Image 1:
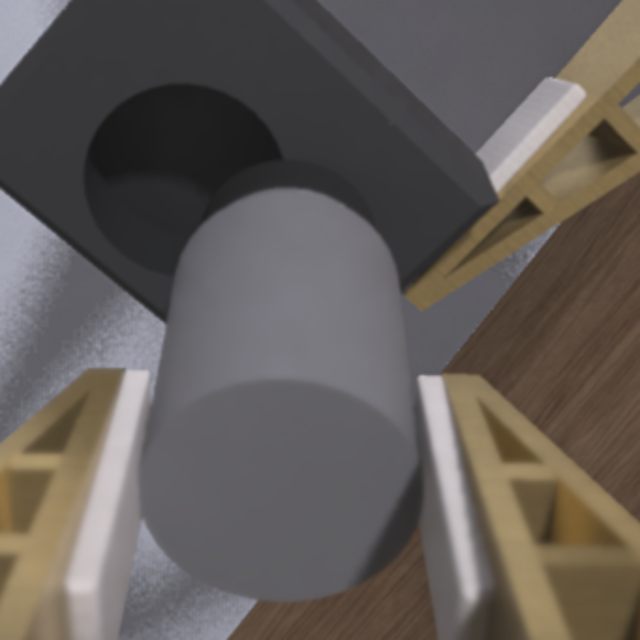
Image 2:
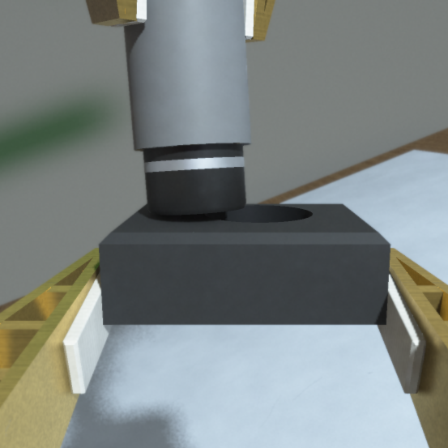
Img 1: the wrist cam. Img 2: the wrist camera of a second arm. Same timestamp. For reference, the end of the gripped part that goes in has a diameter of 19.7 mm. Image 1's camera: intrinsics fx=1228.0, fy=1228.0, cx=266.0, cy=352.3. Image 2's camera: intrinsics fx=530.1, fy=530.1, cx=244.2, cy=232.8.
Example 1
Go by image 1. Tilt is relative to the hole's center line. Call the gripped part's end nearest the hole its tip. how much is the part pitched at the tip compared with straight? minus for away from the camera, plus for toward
+6°
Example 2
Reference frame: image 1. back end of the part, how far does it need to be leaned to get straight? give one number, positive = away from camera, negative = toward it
-6°
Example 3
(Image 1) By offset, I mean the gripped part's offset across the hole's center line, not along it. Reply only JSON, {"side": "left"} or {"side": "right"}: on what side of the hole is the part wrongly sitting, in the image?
{"side": "right"}
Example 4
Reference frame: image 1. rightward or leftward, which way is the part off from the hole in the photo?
rightward
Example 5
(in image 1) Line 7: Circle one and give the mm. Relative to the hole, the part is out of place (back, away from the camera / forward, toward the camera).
Back, away from the camera, 5 mm
